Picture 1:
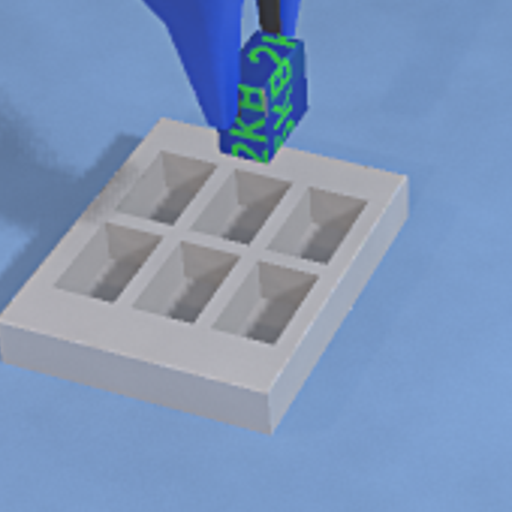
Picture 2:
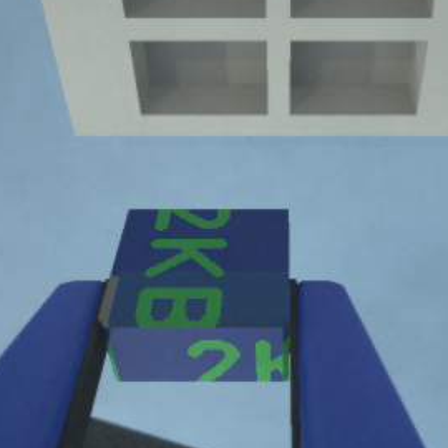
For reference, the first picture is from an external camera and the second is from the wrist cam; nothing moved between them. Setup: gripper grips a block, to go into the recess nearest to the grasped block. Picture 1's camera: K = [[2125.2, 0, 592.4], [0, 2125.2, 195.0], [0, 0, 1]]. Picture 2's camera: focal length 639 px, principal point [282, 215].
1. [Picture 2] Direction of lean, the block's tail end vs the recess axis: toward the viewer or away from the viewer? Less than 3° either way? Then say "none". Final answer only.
none

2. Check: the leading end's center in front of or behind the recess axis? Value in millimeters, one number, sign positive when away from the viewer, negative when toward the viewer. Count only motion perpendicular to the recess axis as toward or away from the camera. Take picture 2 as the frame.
-1.5

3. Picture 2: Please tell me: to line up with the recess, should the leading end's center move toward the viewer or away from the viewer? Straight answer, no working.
away

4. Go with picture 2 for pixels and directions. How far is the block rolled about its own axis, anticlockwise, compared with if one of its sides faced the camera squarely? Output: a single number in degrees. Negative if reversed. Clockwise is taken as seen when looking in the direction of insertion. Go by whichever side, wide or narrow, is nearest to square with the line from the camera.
+9
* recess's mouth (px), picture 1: [265, 301]
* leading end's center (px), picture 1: [264, 133]
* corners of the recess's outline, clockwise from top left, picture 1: [257, 260], [319, 275], [274, 345], [210, 328]
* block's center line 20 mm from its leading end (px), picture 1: [259, 64]
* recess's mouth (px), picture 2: [201, 79]
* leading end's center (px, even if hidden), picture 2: [212, 237]
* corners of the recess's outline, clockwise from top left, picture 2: [128, 40], [267, 40], [268, 115], [141, 115]
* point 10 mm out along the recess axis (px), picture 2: [196, 104]
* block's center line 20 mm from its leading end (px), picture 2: [199, 346]
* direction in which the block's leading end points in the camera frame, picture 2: [0.00, -0.65, 0.76]
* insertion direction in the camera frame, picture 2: [0.00, -0.65, 0.76]
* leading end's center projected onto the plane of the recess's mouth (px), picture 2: [231, 78]
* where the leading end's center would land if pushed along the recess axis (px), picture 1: [275, 285]

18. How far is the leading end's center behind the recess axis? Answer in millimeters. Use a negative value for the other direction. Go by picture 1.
+5.6

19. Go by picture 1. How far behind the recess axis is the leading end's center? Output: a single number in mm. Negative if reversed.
+5.6

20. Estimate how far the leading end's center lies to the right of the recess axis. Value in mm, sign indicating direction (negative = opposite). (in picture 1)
+2.8

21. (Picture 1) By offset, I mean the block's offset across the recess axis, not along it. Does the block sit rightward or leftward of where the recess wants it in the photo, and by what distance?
Rightward, 2.8 mm
